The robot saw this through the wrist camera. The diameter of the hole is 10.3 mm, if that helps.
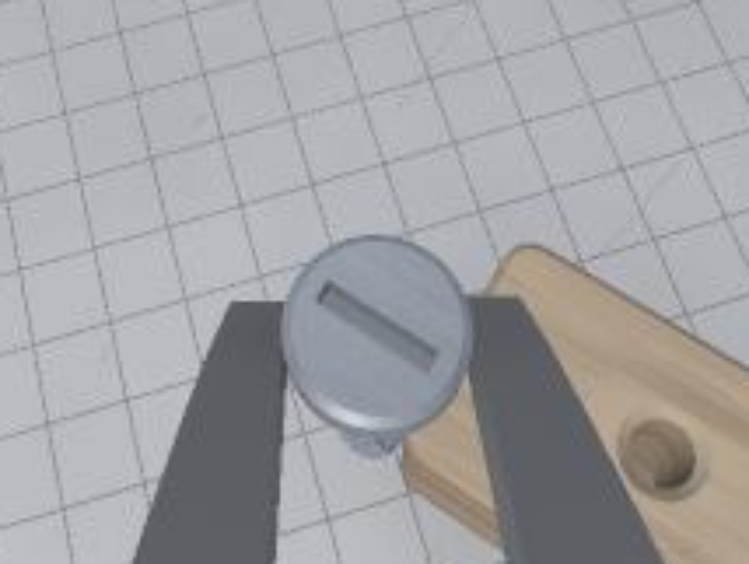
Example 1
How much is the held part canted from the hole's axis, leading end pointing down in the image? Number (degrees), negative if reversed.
0
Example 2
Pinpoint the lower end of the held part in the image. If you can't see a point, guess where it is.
(372, 420)
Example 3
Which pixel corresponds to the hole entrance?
(664, 451)
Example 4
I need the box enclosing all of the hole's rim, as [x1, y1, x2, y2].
[630, 416, 698, 487]
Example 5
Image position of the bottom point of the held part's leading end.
(373, 458)
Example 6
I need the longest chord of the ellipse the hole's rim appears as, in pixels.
75 px
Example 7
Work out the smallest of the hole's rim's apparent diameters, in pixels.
65 px
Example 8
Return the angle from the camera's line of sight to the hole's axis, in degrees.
15 degrees
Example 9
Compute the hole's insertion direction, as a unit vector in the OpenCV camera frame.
[0.05, 0.49, 0.87]
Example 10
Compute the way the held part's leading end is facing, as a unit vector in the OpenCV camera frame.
[0.05, 0.49, 0.87]
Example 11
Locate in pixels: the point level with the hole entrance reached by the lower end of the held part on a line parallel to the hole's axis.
(371, 449)
